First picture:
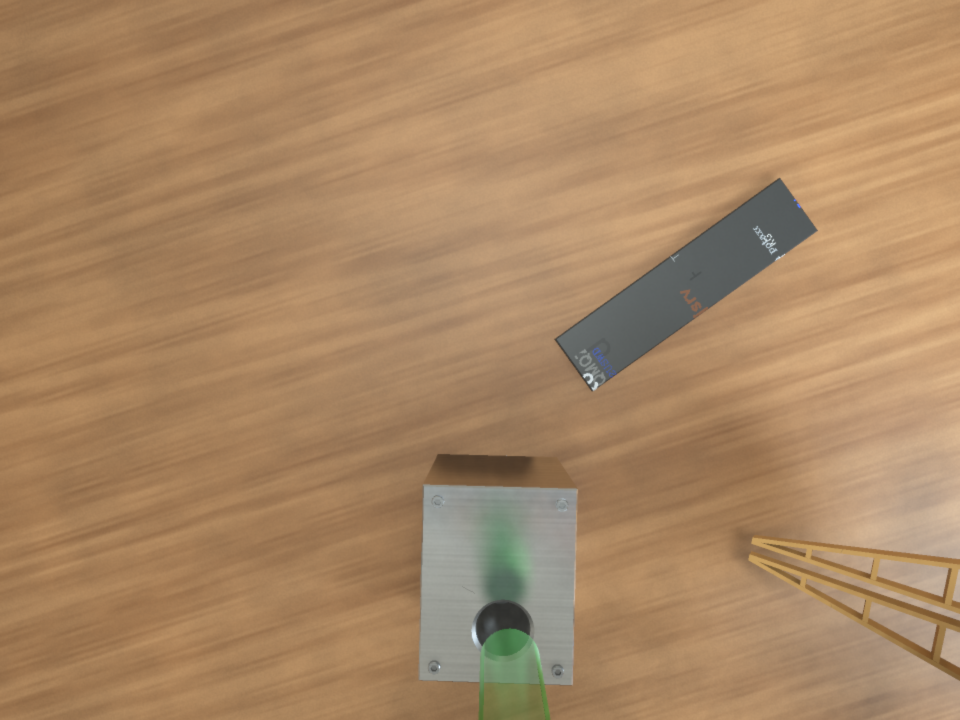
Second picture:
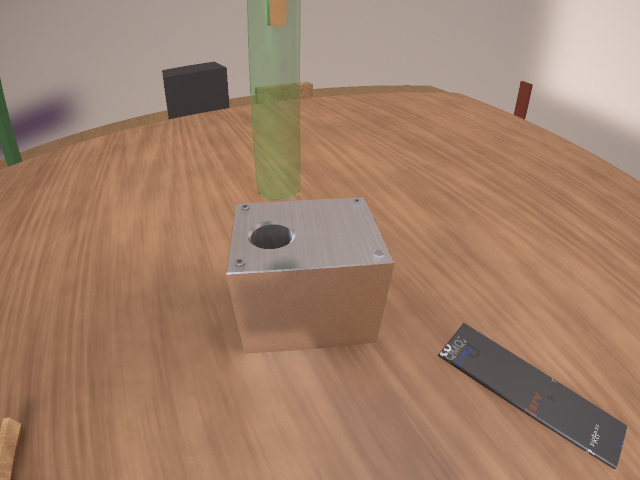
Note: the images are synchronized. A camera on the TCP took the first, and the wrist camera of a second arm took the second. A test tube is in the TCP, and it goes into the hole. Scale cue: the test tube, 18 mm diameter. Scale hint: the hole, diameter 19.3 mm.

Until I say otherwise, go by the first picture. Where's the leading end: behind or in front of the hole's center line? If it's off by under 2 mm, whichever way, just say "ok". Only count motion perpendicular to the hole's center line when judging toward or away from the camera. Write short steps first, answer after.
The first picture: leading end at (509, 656), hole at (503, 630)
The second picture: leading end at (278, 190), hole at (271, 234)
Let g be the gap along the axis, d the offset away from the first picture's camera, and s the offset to the right in the first picture
s ≈ 1.6 mm
In the first picture it looks 7.0 mm out along the axis: 0.47 g + 0.88 d - 0.01 s = 7.0
In the second picture it looks 17.8 mm out along the axis: 0.81 g - 0.03 d - 0.58 s = 17.8
Solving: g = 23.0 mm, d = -4.3 mm
Answer: in front
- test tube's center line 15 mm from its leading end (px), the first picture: (512, 687)
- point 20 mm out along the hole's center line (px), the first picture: (504, 665)
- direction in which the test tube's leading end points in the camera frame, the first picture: [0.01, -0.01, 1.00]
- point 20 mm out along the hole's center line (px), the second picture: (268, 195)
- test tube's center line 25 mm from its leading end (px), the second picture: (276, 132)
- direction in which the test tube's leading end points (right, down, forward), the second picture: [-0.02, 0.80, 0.60]
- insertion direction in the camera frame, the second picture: [-0.02, 0.80, 0.60]
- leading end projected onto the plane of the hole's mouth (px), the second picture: (281, 235)
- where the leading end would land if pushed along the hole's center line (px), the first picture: (506, 618)
